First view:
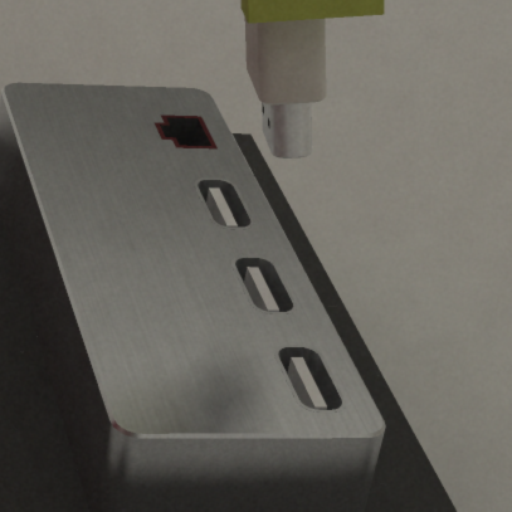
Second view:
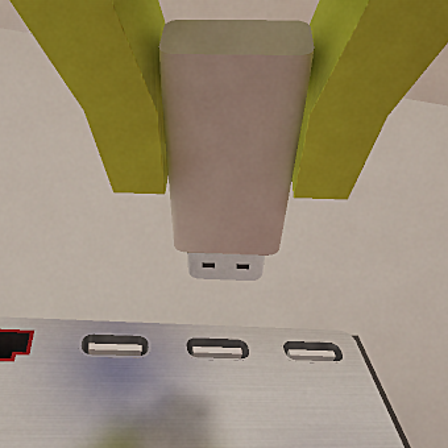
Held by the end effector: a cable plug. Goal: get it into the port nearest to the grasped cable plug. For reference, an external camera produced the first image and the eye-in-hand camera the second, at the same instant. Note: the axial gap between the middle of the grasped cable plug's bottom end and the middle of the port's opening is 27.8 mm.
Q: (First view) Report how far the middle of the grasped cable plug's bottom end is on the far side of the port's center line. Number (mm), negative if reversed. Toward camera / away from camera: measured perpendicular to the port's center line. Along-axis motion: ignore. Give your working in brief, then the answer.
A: The first view: tip at x=286, y=141, port at x=263, y=284
The second view: tip at x=225, y=269, port at x=218, y=348
Let g be the gap along the axis, d the offset away from the first view's camera, and s the offset to the right in the first view
s ≈ -1.1 mm
In the first view it looks 25.5 mm out along the axis: 0.85 g + 0.52 d = 25.5
In the second view it looks -3.4 mm across the axis (right is positive): -1.0 d + 0.05 s = -3.4
Solving: g = 28.0 mm, d = 3.3 mm
=> 3.3

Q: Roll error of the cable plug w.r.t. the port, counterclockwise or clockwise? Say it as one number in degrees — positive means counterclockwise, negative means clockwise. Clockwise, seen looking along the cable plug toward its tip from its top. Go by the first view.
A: -9

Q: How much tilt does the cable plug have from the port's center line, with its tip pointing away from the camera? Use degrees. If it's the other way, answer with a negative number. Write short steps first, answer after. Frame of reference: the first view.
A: If it were straight, the cable plug would be seen about 63° from end-on
It's seen about 70° from end-on
Its top leans 70 - 63 = 7° away from the camera, so its tip points towards the camera
=> -7

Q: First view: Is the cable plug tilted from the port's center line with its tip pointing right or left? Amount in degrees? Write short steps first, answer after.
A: Tip at x=286, y=141
20 mm back along its center line: x=284, y=33
If it were straight, that would be at x=307, y=40
The difference has a component of 24.7 px left
At about 5.84 px/mm, that's 24.7 / 5.84 = 4.2 mm
Its top leans asin(4.2 / 20) = 12° that way, so its tip points right
=> right, 12°
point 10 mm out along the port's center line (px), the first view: x=273, y=237
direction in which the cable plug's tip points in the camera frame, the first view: [0.07, 0.95, 0.29]
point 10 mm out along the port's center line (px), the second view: x=225, y=323
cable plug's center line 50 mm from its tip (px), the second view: x=236, y=39
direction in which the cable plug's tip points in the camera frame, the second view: [0.02, 0.58, 0.82]
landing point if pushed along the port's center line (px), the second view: x=205, y=347
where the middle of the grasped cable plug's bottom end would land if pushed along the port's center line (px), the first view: x=259, y=273
